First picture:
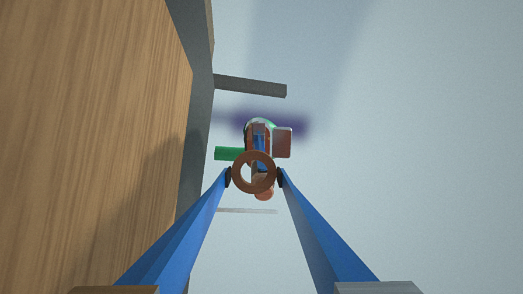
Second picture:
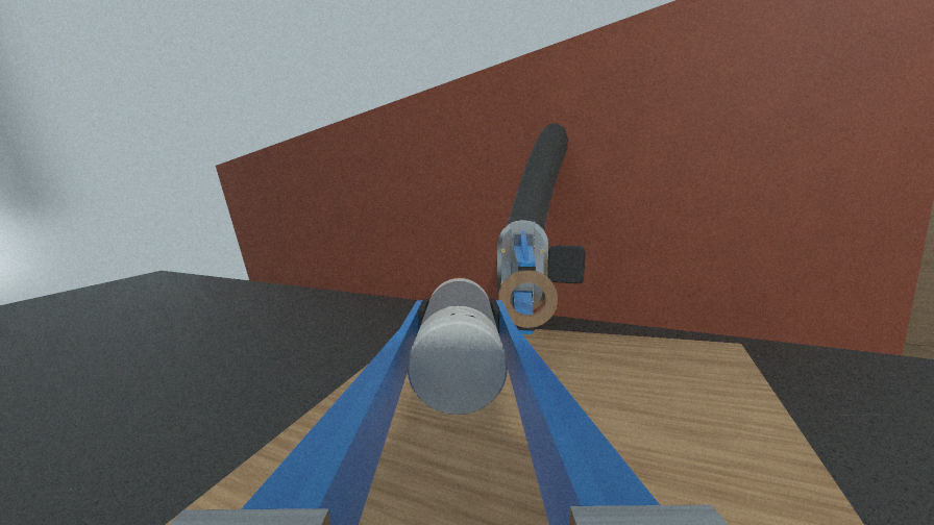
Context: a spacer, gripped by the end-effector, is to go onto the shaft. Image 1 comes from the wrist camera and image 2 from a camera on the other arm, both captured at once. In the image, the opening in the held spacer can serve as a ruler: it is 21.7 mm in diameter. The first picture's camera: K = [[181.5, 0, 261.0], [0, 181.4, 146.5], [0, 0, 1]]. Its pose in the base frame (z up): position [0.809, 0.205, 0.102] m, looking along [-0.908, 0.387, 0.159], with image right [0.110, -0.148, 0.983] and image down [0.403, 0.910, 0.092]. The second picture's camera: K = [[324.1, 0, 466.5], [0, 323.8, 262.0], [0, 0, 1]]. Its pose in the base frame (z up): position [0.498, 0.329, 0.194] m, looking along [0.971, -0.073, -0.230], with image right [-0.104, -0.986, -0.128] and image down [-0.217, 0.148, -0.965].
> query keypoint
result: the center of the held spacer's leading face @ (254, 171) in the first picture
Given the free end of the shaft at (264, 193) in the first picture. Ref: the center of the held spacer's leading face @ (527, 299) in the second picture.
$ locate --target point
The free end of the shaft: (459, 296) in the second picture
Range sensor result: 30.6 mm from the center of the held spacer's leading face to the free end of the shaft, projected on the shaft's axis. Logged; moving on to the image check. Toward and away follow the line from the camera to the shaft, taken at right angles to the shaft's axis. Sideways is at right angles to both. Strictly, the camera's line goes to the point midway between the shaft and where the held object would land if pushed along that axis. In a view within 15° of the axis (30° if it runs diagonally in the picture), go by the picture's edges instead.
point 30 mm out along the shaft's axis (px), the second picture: (460, 283)
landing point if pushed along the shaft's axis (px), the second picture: (539, 315)

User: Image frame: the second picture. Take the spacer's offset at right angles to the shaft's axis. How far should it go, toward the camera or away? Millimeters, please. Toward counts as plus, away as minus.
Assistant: +24.9 mm

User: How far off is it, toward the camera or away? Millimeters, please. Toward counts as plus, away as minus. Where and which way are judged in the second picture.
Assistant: -24.9 mm
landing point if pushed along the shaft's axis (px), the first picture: (253, 157)

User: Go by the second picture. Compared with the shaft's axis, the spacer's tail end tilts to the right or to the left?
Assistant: right

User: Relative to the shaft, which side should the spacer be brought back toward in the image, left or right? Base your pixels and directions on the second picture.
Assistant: Left
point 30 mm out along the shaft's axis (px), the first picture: (266, 212)
